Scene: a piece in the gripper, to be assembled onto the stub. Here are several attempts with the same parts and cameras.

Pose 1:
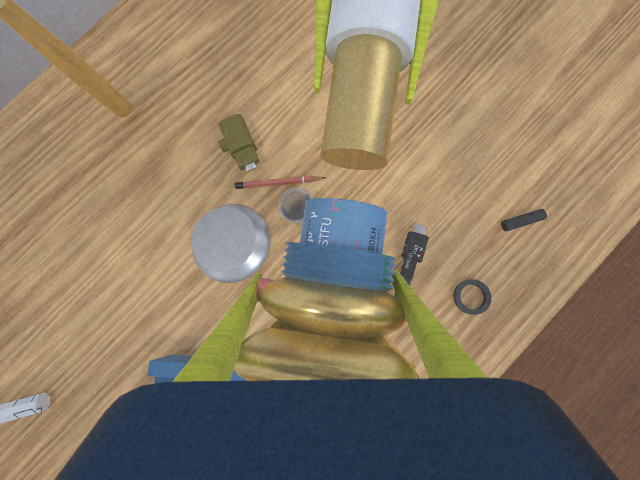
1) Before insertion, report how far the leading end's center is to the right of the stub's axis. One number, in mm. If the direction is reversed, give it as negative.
-0.2
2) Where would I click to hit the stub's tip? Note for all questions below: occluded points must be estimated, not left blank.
(353, 160)
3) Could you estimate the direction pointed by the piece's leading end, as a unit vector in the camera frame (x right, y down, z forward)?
[0.14, -0.99, 0.08]

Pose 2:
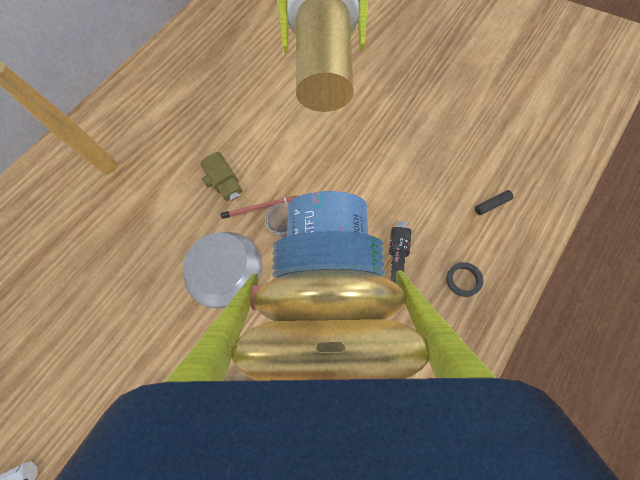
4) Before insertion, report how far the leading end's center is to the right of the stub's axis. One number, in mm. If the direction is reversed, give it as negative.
0.0
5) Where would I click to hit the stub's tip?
(324, 93)
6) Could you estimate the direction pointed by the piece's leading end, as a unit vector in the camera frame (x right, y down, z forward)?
[-0.01, -0.96, 0.27]

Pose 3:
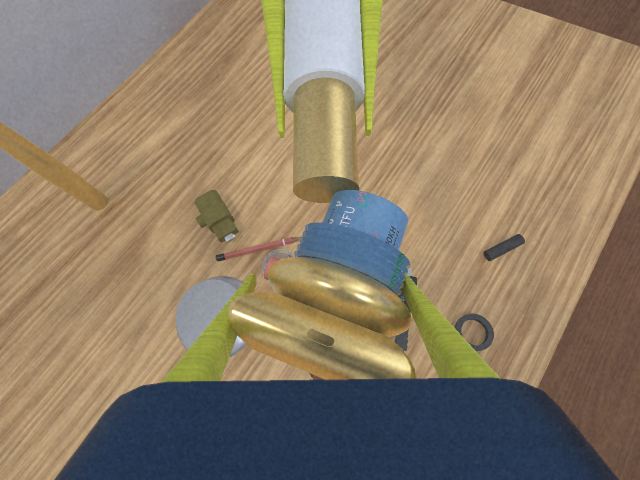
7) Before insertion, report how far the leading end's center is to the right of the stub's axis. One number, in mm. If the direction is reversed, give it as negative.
+16.3
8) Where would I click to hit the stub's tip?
(326, 190)
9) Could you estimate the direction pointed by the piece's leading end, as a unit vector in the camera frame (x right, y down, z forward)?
[0.36, -0.90, 0.26]

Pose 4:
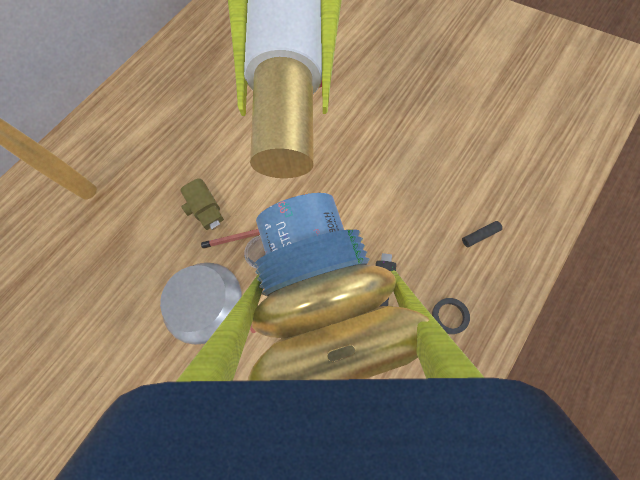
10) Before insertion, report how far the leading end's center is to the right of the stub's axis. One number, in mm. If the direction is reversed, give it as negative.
+5.2
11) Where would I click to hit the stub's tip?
(282, 164)
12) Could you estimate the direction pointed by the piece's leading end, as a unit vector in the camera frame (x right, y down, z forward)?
[-0.30, -0.93, 0.19]

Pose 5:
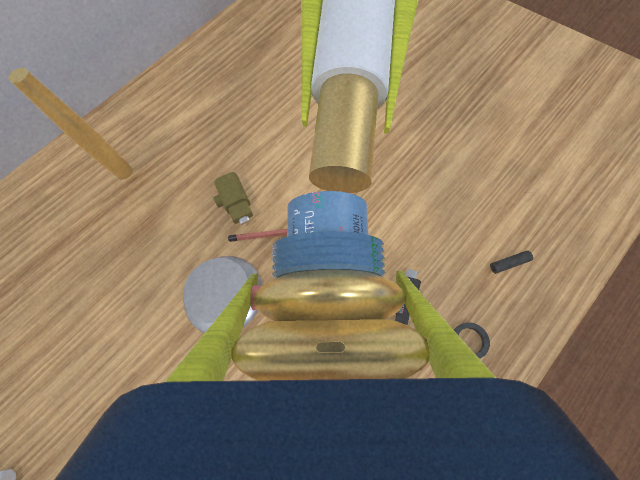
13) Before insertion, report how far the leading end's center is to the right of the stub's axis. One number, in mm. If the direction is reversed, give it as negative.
-3.9
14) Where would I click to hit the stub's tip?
(339, 180)
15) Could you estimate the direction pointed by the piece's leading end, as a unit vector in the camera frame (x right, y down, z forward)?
[-0.01, -0.96, 0.27]

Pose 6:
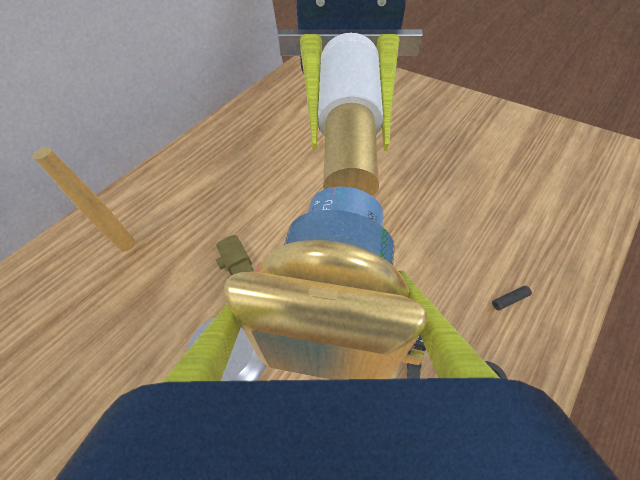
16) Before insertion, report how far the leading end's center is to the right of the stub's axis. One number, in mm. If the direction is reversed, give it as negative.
-2.2
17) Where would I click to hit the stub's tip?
(350, 186)
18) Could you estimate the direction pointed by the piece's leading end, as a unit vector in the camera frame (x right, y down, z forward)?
[0.18, -0.81, 0.55]
